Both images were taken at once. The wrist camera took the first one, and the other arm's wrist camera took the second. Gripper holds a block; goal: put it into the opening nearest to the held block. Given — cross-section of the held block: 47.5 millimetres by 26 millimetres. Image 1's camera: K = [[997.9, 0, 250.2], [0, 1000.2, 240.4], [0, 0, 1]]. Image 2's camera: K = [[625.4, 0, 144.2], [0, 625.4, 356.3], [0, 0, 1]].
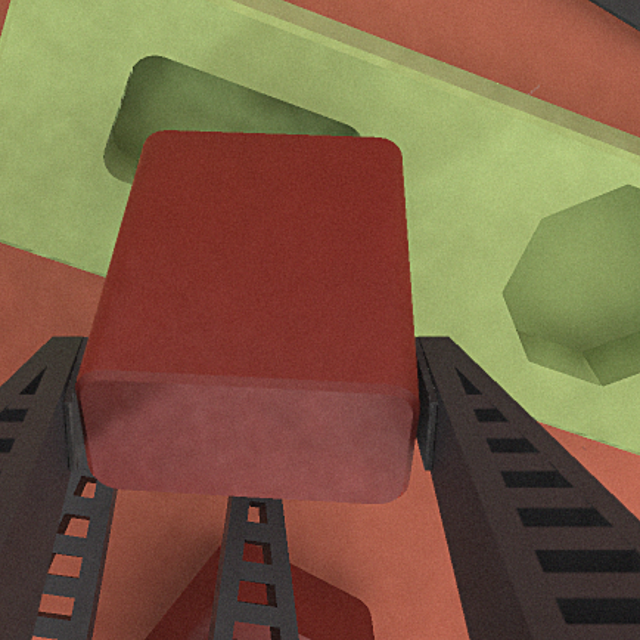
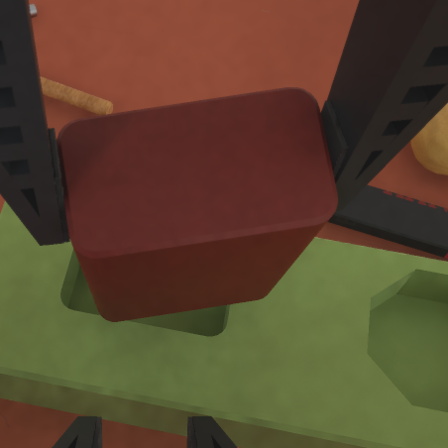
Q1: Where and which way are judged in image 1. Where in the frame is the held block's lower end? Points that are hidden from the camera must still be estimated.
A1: (271, 188)
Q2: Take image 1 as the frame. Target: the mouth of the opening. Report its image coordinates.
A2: (233, 153)
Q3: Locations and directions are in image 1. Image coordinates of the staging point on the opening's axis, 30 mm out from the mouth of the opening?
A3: (230, 209)
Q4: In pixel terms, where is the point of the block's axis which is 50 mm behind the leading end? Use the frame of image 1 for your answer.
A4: (251, 387)
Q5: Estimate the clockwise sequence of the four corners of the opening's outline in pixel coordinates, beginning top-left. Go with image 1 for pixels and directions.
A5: (138, 47), (371, 133), (320, 250), (96, 172)
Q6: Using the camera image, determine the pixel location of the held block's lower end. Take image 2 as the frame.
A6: (179, 265)
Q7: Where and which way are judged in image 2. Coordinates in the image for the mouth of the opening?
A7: (149, 282)
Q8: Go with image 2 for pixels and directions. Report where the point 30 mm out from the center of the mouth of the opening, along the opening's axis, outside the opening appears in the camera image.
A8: (153, 220)
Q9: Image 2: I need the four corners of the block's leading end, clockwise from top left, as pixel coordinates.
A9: (90, 235), (254, 210), (270, 295), (102, 321)
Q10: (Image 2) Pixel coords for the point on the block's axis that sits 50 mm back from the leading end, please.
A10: (192, 193)
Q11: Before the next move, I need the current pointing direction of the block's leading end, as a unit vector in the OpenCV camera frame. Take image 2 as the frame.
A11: [0.01, 0.13, 0.99]
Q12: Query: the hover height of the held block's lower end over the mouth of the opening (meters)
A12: 0.012 m
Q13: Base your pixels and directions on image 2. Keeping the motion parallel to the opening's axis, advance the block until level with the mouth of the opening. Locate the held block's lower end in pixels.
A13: (176, 288)
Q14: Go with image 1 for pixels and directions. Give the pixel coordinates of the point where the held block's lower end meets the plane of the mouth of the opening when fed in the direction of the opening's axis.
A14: (270, 167)
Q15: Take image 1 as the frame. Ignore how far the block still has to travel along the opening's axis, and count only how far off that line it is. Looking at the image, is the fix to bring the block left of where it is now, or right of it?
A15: The fix is to bring it left.
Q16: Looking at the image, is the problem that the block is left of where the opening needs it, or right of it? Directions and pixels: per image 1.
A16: It's right of it.
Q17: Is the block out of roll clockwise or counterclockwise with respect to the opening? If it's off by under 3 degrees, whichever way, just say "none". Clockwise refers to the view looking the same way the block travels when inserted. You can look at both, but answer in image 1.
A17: Counterclockwise
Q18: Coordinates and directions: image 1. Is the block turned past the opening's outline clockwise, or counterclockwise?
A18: counterclockwise
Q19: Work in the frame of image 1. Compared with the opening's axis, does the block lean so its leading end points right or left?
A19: Right
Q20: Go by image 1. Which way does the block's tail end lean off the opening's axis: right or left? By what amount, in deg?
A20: Left, 4 degrees
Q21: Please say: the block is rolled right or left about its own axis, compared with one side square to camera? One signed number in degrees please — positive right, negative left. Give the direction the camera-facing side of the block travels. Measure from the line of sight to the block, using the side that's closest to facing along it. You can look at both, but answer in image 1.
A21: -5
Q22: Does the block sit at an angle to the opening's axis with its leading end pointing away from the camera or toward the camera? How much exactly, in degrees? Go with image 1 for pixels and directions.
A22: Toward, 16 degrees
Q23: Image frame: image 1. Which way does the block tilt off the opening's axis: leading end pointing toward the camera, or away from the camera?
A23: Toward
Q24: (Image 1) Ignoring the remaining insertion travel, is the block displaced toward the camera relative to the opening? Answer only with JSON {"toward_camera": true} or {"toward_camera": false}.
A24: {"toward_camera": false}
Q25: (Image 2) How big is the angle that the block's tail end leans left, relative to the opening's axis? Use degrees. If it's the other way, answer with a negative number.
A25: 0
